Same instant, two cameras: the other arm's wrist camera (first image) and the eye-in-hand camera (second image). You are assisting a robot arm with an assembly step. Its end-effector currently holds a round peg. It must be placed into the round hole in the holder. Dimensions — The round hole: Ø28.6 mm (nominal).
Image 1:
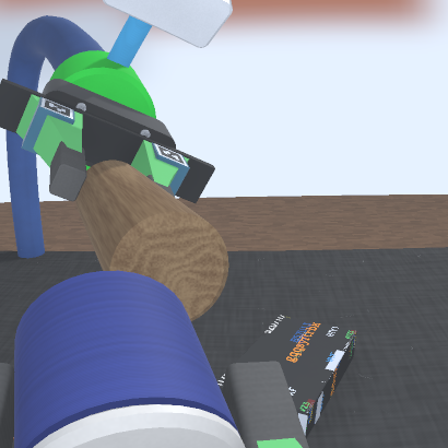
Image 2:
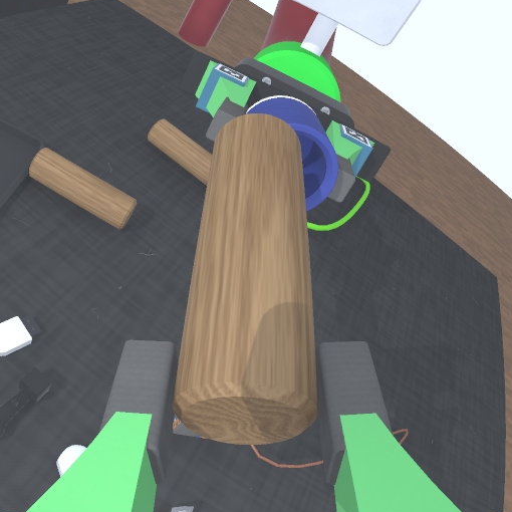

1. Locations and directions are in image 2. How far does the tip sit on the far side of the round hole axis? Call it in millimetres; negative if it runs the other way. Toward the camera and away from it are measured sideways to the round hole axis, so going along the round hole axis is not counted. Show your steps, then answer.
Image 2: tip at [257, 147], round hole at [289, 171]
Image 1: tip at [173, 275], round hole at [103, 344]
Let g be the gap along the axis, d the offset away from image 2's camera, and s the offset to the right in image 2
s ≈ -9.0 mm
In image 2 it looks -10.3 mm out along the axis: 0.44 g + 0.9 d + 0.05 s = -10.3
In image 1 it looks 12.1 mm out along the axis: 0.66 g - 0.53 d + 0.53 s = 12.1
Solving: g = 12.0 mm, d = -16.8 mm
Final answer: -16.8
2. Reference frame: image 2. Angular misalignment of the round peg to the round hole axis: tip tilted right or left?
Right
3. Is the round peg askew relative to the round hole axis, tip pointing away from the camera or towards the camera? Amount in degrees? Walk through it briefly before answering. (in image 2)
Tip at [257, 147]
50 mm back along its center line: [252, 261]
If it were straight, that would be at [268, 228]
The difference has a component of 31.7 px away from the camera
At about 3.45 px/mm, that's 31.7 / 3.45 = 9.2 mm
Its tail end leans asin(9.2 / 50) = 11° that way, so its tip points towards the camera
Final answer: 11° towards
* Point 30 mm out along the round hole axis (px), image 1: [89, 269]
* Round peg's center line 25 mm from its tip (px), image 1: [148, 243]
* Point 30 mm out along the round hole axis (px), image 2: [299, 213]
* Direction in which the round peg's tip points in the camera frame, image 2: [0.05, -0.66, 0.75]
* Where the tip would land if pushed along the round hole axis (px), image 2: [255, 134]
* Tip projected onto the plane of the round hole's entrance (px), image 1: [187, 306]
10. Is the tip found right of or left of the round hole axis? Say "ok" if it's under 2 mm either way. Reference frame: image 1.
Right
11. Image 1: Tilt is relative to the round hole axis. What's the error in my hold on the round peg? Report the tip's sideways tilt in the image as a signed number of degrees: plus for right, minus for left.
4°
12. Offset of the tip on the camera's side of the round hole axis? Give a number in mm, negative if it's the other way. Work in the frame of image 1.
3.1
